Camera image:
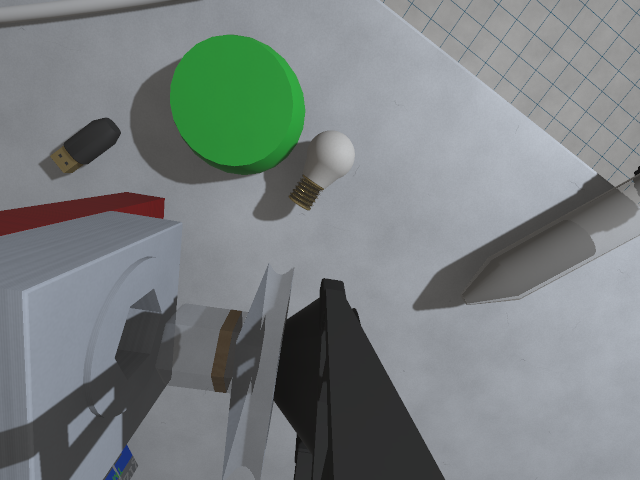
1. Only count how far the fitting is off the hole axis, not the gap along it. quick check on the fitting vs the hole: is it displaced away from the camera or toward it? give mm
toward the camera, 3.3 mm

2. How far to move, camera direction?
3.3 mm away from the camera.

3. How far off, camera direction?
3.3 mm too close to the camera.

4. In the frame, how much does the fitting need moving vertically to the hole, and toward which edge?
1.8 mm, toward the top edge

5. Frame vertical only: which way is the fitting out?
Toward the bottom
